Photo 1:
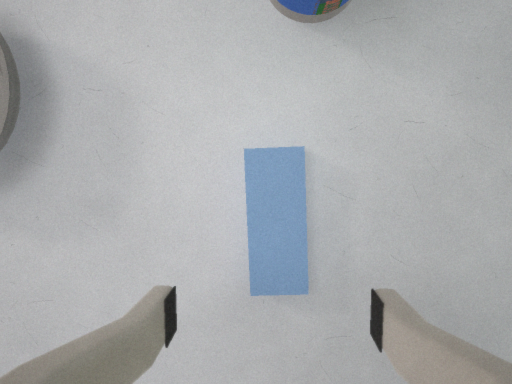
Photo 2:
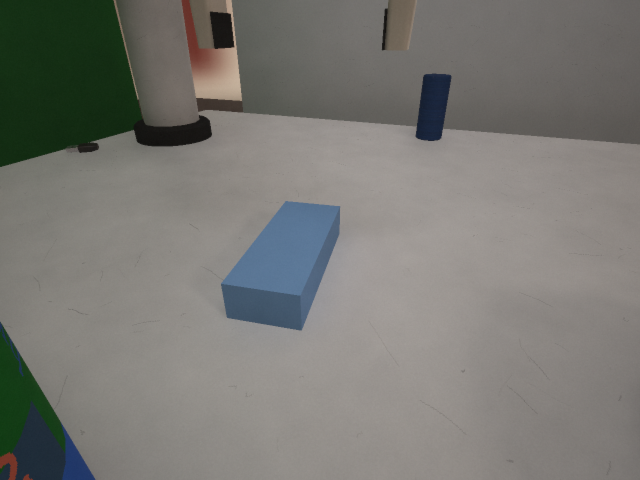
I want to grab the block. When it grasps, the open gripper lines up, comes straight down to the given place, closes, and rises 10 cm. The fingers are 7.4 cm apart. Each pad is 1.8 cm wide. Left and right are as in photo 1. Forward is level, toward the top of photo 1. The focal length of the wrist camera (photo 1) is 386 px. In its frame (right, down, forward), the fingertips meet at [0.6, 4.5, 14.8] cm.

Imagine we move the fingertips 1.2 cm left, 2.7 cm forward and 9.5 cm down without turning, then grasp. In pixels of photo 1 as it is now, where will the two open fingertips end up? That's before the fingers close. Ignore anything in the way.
[194, 203] and [314, 204]

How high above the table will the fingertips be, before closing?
1.3 cm

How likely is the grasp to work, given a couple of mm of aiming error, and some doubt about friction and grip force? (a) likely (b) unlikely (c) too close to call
a
